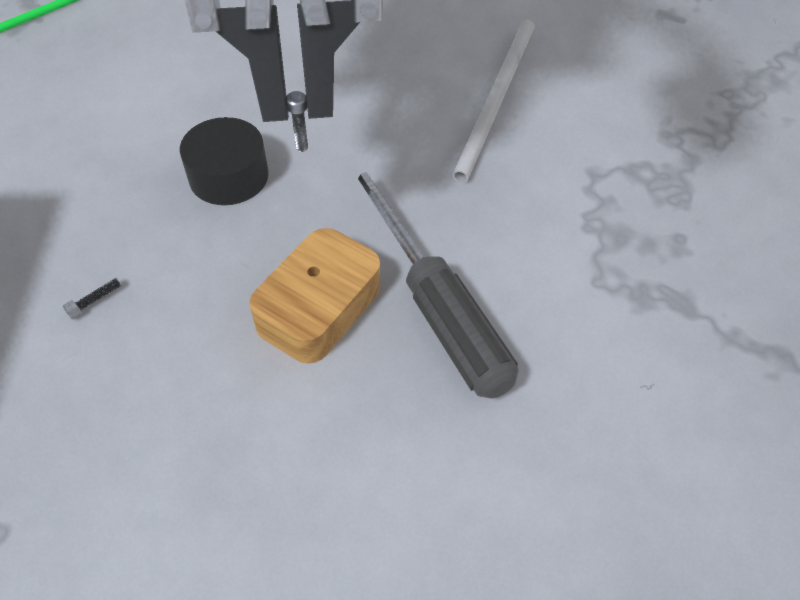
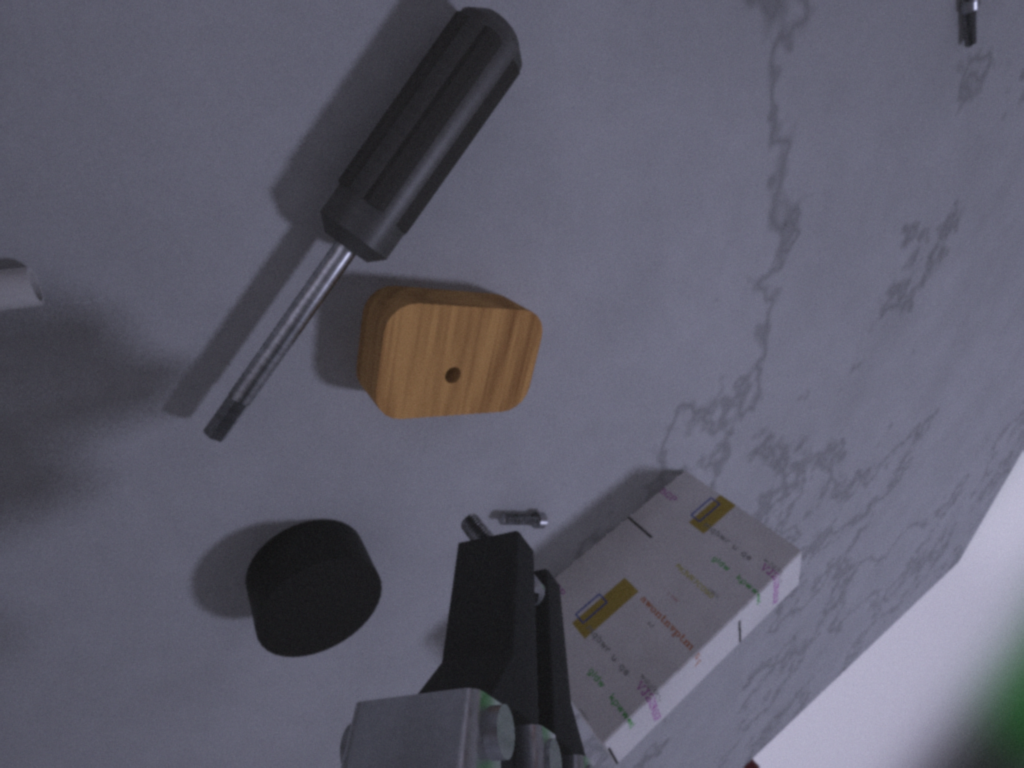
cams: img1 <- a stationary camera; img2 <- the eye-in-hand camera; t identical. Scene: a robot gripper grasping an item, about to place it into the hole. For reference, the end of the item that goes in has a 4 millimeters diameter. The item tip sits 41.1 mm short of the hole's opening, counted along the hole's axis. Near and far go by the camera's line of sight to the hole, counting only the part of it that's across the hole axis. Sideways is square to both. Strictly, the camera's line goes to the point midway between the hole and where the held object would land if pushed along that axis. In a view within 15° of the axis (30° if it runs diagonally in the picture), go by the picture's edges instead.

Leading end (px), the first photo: (302, 148)
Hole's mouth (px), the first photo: (313, 271)
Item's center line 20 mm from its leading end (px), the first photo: (296, 98)
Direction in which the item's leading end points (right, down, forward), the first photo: [-0.02, 0.57, 0.82]
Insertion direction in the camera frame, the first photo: [-0.02, 0.57, 0.82]
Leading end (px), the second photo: (469, 521)
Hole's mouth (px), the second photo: (452, 375)
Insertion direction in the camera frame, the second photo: [-0.53, -0.41, 0.74]
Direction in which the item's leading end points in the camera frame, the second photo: [-0.53, -0.41, 0.74]
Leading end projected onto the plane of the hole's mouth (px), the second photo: (392, 421)
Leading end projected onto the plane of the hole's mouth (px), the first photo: (311, 230)

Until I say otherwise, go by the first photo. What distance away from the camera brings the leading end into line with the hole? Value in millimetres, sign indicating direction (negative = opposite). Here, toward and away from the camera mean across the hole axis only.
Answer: -19

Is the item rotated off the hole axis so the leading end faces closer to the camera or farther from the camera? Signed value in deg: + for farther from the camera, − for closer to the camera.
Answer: 0
